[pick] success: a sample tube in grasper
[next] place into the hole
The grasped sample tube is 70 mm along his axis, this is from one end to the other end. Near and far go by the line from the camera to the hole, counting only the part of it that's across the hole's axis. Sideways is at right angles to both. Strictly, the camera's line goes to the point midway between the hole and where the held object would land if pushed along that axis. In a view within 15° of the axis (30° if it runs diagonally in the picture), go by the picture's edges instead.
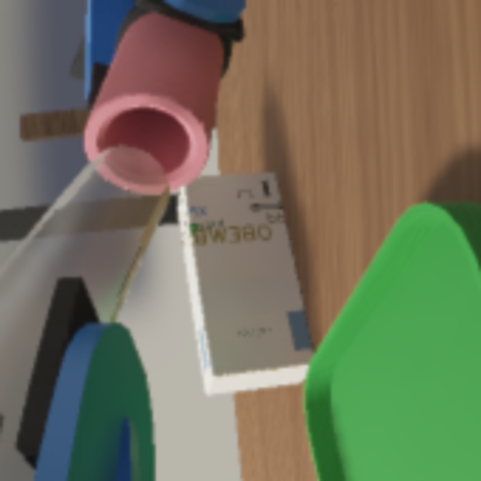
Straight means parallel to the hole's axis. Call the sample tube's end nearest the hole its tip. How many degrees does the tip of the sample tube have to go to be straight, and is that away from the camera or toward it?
19°, toward the camera
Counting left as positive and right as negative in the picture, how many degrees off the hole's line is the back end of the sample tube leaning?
7°
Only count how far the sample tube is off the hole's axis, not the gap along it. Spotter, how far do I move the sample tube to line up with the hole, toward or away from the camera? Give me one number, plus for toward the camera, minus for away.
+1.2 mm
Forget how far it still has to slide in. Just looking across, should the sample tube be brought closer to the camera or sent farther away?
closer
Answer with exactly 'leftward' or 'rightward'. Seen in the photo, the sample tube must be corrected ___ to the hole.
rightward
